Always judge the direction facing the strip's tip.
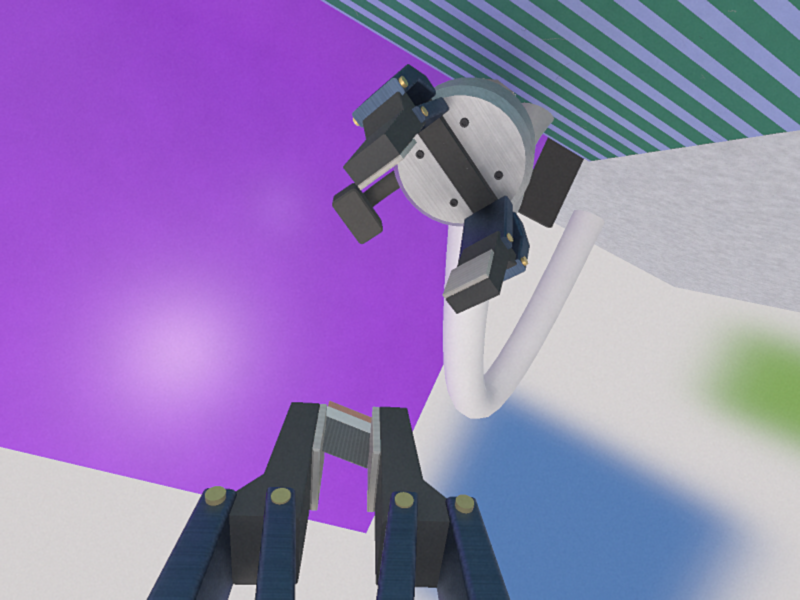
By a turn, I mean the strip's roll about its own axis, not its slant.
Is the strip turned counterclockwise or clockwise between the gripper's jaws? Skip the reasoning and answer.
counterclockwise
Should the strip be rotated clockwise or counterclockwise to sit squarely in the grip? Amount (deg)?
clockwise, 19°
